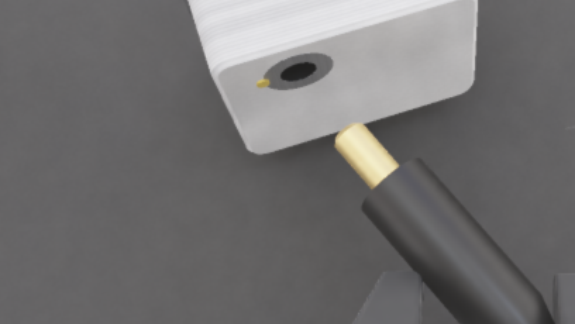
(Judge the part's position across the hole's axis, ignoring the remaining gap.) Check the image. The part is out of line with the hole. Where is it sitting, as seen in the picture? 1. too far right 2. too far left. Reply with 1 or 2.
1
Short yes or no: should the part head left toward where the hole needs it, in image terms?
Yes
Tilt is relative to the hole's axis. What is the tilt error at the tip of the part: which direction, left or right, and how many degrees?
Left, 21.4°
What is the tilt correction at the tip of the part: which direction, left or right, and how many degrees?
Right, 21.4°
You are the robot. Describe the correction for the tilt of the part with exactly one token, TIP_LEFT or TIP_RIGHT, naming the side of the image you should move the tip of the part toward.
TIP_RIGHT
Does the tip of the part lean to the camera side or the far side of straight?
It leans to the camera side, by 2.4°.
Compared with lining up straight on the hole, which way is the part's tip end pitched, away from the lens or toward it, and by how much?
Toward the lens, 2.4°
